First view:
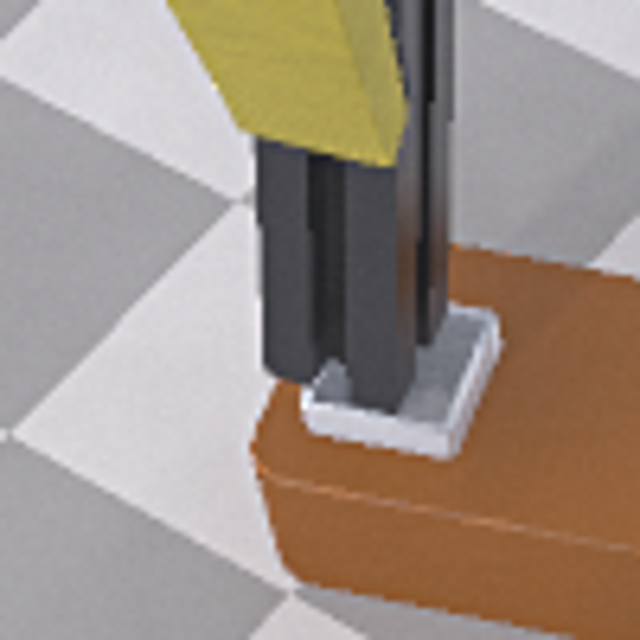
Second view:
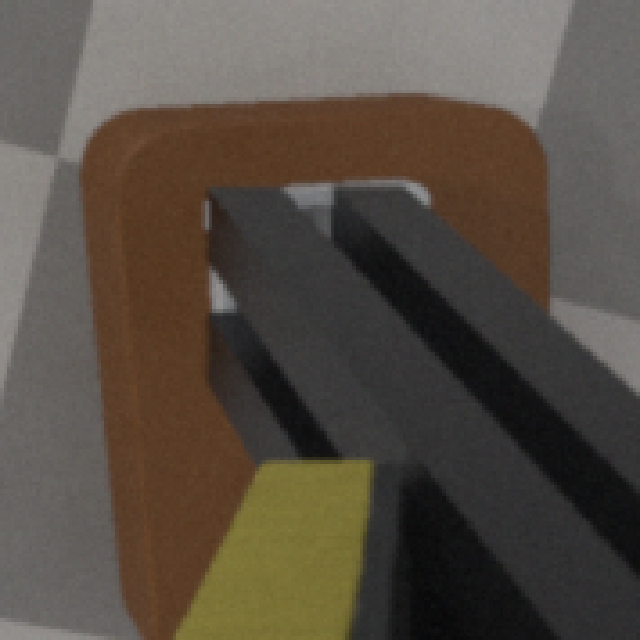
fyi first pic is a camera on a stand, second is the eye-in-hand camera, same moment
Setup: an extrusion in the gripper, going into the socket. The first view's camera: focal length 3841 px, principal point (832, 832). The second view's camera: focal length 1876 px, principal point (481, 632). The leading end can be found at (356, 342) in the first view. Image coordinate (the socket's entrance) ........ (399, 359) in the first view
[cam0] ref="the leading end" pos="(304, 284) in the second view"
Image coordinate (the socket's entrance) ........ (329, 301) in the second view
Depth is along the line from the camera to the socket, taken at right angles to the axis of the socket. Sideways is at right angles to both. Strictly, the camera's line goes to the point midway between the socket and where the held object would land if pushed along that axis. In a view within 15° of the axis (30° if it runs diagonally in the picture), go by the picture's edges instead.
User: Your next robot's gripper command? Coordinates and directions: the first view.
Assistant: Swing the extrusion's rear end 7 degrees left and 5 degrees farther from the camera, pivoting on its leading end. Turn it 3 degrees counterclockwise, as seen from its rear end. Shift the extrusion 5.4 mm right and 2.5 mm farther from the camera. Then push it straight in.
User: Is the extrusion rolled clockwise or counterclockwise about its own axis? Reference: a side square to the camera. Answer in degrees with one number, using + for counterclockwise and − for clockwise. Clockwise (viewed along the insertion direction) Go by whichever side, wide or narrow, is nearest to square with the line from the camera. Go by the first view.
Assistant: -22
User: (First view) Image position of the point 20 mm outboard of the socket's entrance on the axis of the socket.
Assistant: (379, 268)
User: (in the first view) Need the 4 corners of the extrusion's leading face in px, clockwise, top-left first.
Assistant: (318, 268), (448, 312), (396, 417), (264, 373)
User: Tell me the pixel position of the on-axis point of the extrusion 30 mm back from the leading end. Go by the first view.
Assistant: (355, 209)
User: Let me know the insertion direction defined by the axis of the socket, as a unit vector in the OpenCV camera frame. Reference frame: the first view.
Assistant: [0.04, 0.53, 0.85]
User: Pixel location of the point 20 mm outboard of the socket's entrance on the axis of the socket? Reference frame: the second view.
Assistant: (382, 333)
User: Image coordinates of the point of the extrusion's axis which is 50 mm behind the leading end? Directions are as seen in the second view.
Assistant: (457, 472)
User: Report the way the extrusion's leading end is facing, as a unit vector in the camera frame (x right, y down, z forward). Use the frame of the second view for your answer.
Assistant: [-0.32, -0.45, 0.83]
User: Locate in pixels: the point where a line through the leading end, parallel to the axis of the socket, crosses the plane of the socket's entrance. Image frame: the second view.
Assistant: (284, 272)
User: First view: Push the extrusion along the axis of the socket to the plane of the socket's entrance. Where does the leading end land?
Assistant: (365, 380)
